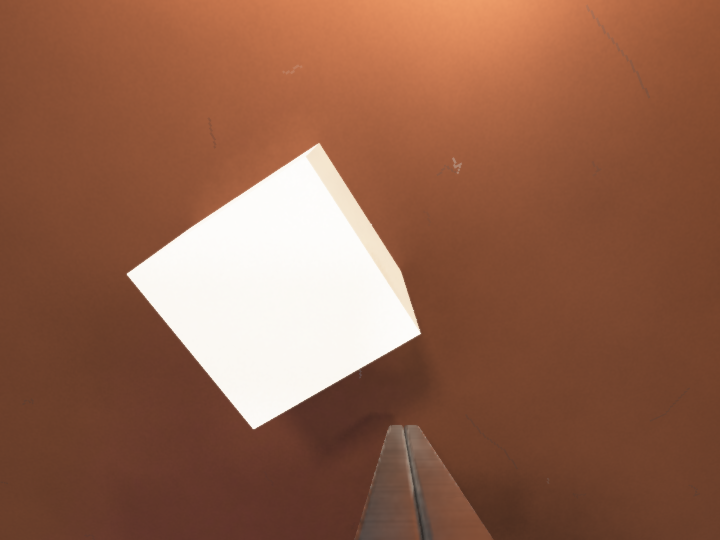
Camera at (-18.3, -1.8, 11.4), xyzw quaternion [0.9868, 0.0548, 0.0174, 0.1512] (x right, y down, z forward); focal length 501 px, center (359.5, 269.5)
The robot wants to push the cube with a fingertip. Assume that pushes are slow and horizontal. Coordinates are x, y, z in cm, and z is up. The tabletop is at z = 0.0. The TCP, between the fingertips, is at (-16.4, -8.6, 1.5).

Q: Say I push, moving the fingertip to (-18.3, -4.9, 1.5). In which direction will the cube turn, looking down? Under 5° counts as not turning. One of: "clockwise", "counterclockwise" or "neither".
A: counterclockwise

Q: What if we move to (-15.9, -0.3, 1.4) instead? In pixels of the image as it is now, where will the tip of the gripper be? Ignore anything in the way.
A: (492, 40)

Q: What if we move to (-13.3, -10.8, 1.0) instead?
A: (509, 500)

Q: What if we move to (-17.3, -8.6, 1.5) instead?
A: (362, 428)
